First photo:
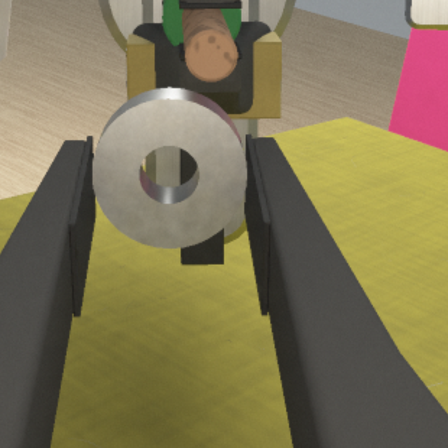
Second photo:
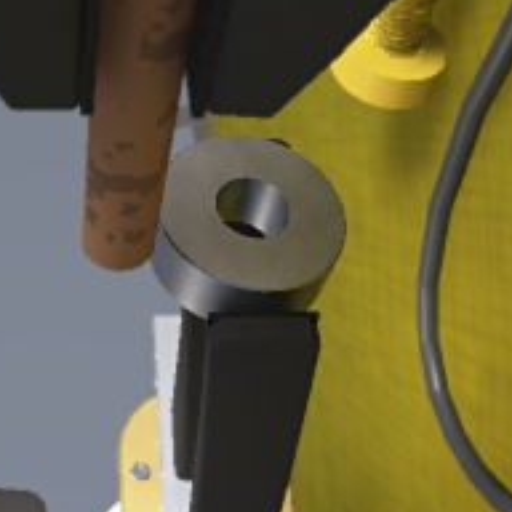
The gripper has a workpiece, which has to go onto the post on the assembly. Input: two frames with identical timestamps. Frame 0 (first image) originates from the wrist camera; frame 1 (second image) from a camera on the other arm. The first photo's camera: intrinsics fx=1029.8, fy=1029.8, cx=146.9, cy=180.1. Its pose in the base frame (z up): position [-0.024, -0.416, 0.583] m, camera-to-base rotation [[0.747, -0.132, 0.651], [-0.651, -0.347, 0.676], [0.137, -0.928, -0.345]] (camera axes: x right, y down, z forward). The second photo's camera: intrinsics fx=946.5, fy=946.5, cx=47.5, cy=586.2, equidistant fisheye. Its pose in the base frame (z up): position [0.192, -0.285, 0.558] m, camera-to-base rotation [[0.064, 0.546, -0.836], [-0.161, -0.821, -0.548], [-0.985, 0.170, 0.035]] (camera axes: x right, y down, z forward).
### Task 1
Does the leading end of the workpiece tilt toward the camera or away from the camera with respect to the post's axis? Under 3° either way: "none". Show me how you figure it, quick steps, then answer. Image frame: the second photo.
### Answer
Leading end at (252, 207)
10 mm back along its center line: (237, 253)
If it were straight, that would be at (238, 254)
The difference has a component of 0.7 px away from the camera
At about 6.31 px/mm, that's 0.7 / 6.31 = 0.1 mm
Its rear end leans asin(0.1 / 10) = 1° that way, so its leading end points toward the camera
Final answer: none
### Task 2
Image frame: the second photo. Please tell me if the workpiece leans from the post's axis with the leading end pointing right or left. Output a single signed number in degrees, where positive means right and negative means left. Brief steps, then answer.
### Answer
Leading end at (252, 207)
10 mm back along its center line: (237, 253)
If it were straight, that would be at (238, 254)
The difference has a component of 1.0 px left
At about 7.94 px/mm, that's 1.0 / 7.94 = 0.1 mm
Its rear end leans asin(0.1 / 10) = 1° that way, so its leading end points right
Final answer: 1
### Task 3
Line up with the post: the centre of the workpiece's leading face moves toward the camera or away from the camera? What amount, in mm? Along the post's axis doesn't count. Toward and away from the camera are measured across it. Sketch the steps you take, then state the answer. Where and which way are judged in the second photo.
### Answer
Leading end at (252, 207), post at (117, 244)
Gap along the axis ≈ 0.7 mm
Pushed straight on, it lands at (253, 203)
Its miss has a component of 69.9 px away from the camera
Scale that way ≈ 6.87 px/mm
Offset = 69.9 / 6.87 = 10.2 mm
Final answer: 10.2 mm toward
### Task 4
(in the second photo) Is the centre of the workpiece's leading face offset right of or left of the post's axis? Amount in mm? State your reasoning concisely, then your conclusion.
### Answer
Leading end at (252, 207), post at (117, 244)
Gap along the axis ≈ 0.7 mm
Pushed straight on, it lands at (253, 203)
Its miss has a component of 124.3 px right
Scale that way ≈ 8.84 px/mm
Offset = 124.3 / 8.84 = 14.1 mm
Final answer: 14.1 mm right
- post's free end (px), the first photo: (211, 56)
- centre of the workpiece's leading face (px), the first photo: (170, 159)
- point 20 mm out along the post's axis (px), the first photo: (217, 79)
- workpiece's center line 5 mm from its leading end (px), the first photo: (169, 168)
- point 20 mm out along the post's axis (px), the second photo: (107, 331)
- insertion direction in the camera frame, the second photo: [0.00, -0.24, -0.97]
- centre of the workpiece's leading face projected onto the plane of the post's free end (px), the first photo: (170, 158)
